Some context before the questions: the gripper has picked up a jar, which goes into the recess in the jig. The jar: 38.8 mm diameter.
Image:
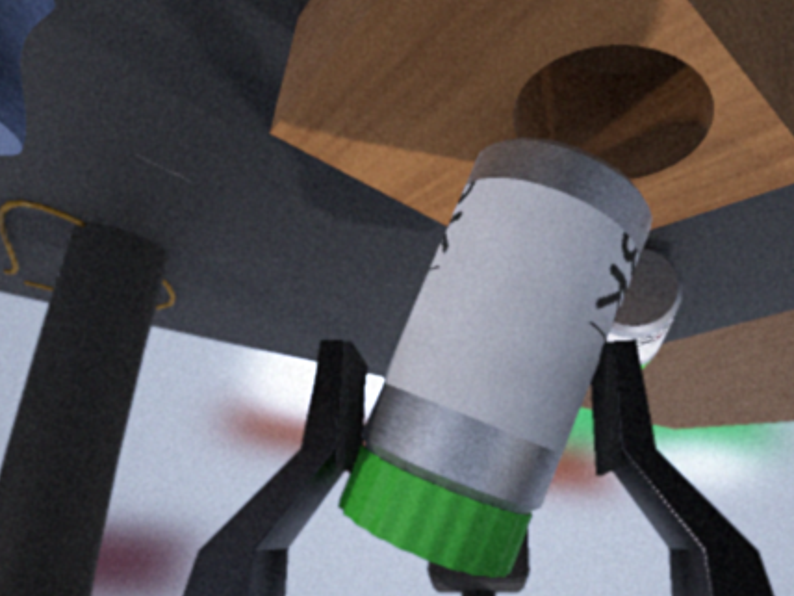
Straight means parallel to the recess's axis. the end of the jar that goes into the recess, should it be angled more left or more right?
left

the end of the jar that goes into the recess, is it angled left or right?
right

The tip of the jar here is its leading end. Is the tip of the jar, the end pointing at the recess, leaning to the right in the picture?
Yes

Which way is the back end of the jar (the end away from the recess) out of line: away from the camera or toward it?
Away from the camera

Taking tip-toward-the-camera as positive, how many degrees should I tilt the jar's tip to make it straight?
-5 degrees

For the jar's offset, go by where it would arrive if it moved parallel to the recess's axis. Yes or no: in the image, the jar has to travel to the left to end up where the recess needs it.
No

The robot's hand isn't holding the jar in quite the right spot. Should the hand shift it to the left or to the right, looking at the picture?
It should shift it to the right.

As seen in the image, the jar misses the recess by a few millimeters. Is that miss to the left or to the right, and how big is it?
To the left, 8 mm

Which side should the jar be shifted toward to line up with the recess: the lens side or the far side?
the lens side
